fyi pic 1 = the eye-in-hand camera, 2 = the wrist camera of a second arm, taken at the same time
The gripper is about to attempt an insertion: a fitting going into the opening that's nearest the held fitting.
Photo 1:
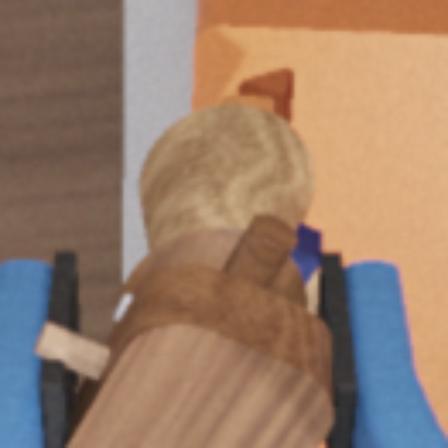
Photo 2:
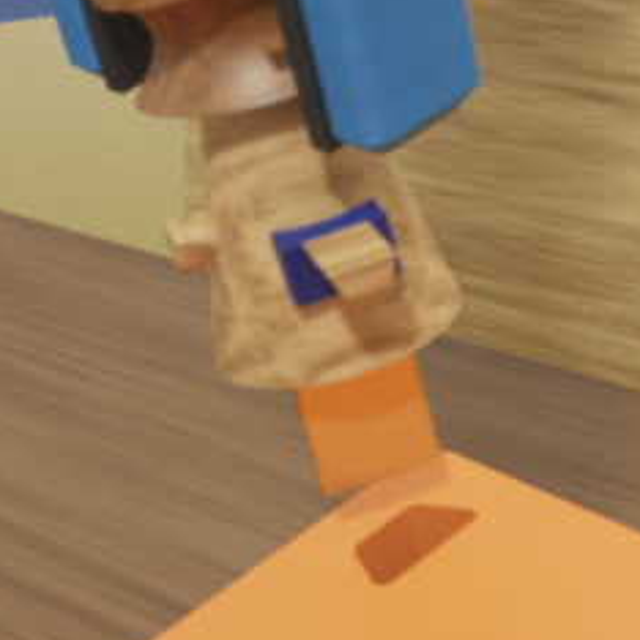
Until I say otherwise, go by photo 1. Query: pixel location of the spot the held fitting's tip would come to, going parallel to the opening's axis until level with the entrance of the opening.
[234, 99]
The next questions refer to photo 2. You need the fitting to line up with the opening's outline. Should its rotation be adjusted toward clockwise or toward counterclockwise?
It should be adjusted toward counterclockwise.
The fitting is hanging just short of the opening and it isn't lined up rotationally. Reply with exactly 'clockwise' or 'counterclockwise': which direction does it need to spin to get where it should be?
counterclockwise
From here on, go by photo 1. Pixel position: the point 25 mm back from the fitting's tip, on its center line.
[220, 234]
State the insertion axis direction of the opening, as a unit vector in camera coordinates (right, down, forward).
[0.03, -0.56, 0.83]
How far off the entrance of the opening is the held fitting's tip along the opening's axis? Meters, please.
0.006 m
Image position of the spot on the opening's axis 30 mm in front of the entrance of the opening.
[266, 246]
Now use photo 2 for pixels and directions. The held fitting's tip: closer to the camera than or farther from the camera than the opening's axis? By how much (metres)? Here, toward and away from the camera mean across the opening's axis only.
0.004 m farther
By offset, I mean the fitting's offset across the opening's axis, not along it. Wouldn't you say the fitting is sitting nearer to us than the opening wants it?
No
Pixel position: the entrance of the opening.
[407, 538]
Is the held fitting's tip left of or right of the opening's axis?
left
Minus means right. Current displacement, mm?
1 mm
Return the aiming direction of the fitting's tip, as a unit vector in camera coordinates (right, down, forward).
[0.24, 0.88, 0.40]
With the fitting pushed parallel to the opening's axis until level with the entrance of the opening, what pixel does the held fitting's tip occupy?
[389, 517]
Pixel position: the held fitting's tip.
[375, 465]
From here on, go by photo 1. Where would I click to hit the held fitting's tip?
[234, 124]
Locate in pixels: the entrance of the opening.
[264, 109]
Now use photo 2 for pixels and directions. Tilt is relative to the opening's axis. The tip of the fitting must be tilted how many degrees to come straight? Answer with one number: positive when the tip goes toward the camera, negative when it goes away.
-4°
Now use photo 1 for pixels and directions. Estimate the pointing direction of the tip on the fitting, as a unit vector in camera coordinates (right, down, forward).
[0.08, -0.53, 0.84]
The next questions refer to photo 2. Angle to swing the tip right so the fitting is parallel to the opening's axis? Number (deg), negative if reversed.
0
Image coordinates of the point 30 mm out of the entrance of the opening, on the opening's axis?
[333, 260]
